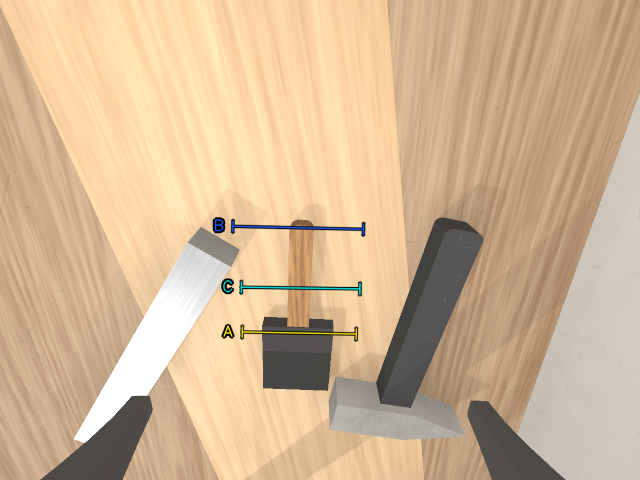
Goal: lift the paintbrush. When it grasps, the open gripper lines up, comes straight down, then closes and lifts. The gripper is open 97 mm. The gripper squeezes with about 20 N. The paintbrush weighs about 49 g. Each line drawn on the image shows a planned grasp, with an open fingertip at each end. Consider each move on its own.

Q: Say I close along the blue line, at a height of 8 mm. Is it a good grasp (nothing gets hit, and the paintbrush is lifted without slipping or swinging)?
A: Yes

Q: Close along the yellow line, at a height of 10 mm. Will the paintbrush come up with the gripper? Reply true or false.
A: true

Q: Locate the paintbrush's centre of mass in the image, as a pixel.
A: (298, 330)
